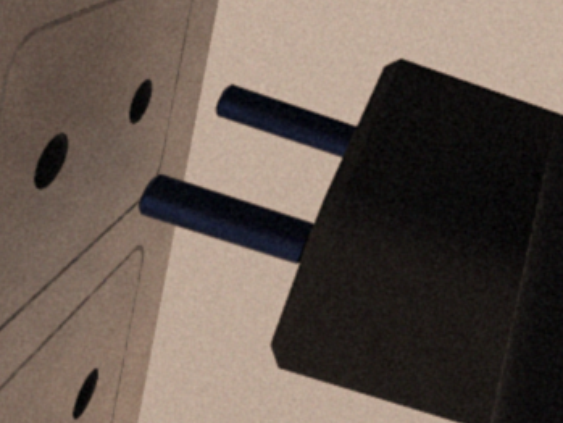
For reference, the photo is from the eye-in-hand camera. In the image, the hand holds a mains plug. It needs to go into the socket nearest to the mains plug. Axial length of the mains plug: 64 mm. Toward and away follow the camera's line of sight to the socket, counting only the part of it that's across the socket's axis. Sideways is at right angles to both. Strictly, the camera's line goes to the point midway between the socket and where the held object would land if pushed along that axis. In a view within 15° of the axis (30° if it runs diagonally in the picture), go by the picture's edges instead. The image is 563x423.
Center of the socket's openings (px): (101, 128)
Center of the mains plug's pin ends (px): (187, 141)
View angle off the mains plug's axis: 78°
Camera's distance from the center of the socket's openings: 11.1 cm
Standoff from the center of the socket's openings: 10 mm
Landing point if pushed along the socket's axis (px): (105, 126)
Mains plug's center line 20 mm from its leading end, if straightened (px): (353, 171)
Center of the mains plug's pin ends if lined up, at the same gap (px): (184, 143)
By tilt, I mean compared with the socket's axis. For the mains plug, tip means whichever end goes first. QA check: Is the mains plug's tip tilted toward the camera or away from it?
The tip is tilted 6° toward the camera.
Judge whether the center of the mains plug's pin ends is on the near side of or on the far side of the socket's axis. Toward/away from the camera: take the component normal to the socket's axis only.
Far side
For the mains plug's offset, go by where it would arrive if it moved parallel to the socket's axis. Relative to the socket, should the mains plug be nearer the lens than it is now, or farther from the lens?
Nearer
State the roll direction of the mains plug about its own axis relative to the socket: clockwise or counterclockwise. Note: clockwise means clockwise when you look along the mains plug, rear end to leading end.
Counterclockwise
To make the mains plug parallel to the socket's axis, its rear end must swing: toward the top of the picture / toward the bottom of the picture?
Up
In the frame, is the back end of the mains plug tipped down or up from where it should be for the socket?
down
